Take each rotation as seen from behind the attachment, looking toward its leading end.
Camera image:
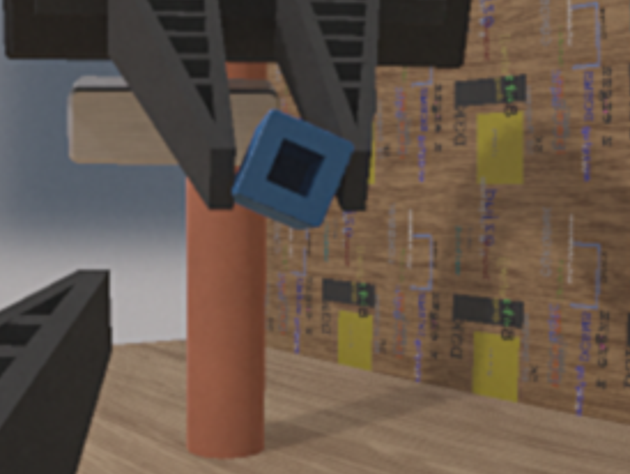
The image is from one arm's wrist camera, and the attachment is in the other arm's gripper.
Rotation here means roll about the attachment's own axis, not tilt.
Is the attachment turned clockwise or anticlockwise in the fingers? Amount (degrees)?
23.0° anticlockwise
